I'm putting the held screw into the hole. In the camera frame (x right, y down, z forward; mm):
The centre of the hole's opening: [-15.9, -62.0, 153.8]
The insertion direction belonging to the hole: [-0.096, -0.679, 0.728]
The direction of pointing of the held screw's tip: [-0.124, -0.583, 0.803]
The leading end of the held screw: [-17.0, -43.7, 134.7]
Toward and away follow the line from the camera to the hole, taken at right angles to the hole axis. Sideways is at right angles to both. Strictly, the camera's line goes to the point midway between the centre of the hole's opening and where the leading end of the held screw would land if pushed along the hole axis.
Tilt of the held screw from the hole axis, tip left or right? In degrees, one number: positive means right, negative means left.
-1
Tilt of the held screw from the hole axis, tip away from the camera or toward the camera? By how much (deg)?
7° away
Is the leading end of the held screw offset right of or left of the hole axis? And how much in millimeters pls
4 mm left
